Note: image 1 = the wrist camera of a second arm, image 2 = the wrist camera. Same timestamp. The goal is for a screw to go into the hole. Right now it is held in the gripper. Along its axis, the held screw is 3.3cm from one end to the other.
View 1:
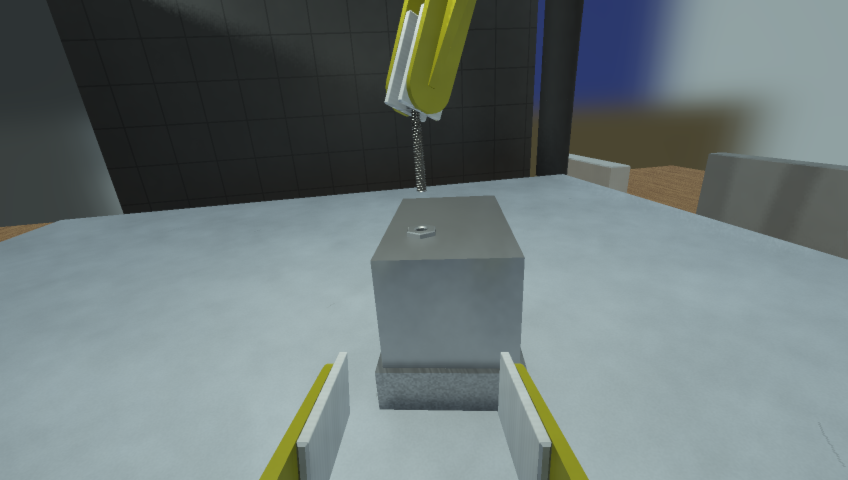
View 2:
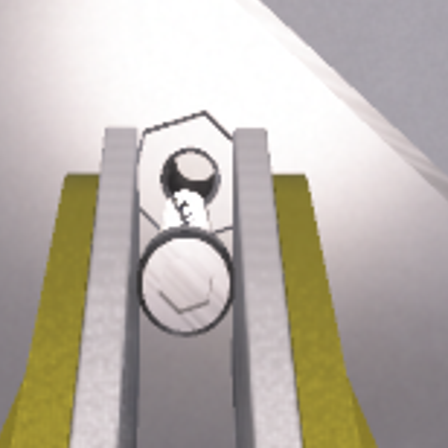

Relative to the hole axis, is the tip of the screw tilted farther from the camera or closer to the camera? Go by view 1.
closer
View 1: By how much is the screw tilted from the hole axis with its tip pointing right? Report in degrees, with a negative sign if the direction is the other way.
1
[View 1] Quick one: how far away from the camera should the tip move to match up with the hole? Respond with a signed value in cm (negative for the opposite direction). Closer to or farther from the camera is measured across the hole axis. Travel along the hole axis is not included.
-0.09
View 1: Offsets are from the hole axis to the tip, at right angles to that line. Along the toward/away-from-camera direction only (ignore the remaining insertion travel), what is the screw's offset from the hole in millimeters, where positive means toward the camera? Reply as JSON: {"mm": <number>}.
{"mm": -0.9}
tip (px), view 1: x=421, y=191
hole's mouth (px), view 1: x=421, y=228
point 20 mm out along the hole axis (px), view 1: x=418, y=177
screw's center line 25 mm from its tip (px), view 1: x=416, y=122
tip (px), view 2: x=185, y=214
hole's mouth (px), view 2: x=190, y=178
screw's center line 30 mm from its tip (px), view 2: x=185, y=276
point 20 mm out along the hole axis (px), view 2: x=181, y=204
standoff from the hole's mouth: 1.45 cm
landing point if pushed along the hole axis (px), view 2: x=191, y=194
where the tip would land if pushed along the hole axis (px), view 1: x=423, y=227
